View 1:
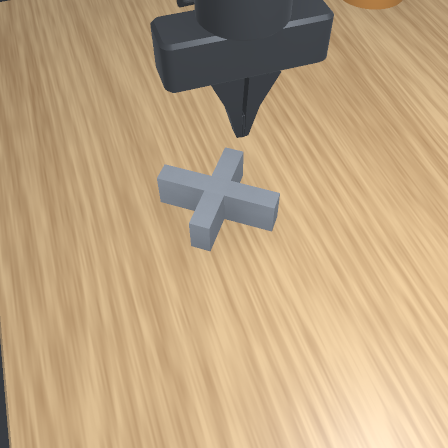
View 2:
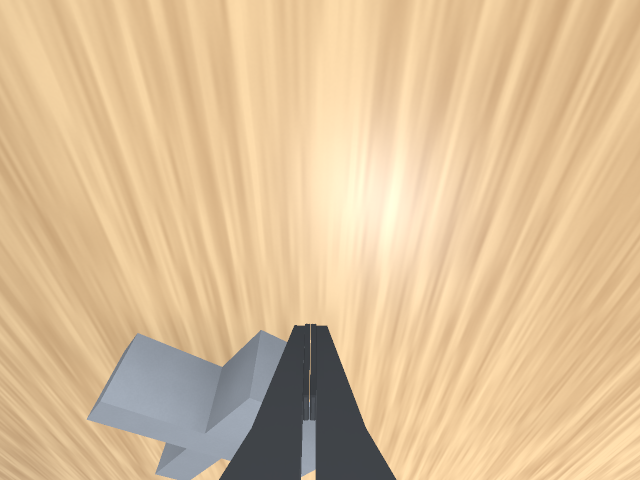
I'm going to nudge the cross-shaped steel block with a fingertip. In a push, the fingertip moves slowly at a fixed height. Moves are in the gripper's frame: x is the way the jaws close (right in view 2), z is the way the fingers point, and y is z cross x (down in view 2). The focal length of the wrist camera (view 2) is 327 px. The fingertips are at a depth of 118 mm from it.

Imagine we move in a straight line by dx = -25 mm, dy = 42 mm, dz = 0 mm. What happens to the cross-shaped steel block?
It slides along with almost no turn.

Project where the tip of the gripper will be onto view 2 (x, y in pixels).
[252, 398]
